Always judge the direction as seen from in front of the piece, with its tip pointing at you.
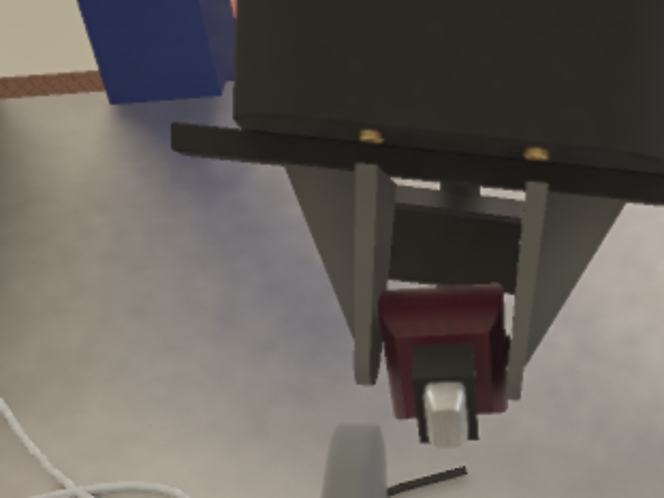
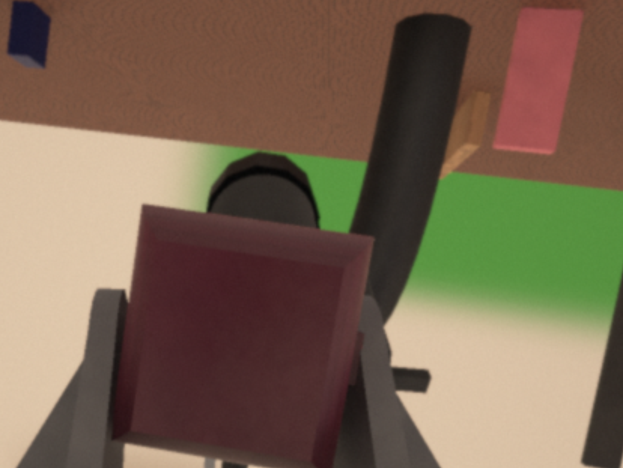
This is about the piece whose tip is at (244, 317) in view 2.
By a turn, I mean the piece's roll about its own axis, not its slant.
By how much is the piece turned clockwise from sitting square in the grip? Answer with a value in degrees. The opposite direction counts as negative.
-7
